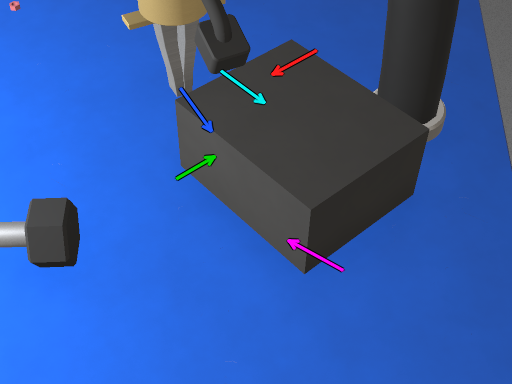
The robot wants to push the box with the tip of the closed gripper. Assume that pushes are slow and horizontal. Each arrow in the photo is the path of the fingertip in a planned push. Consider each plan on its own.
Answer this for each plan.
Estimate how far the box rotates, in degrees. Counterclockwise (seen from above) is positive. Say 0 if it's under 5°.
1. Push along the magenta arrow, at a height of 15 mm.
-15
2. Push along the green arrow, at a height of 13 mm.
-16
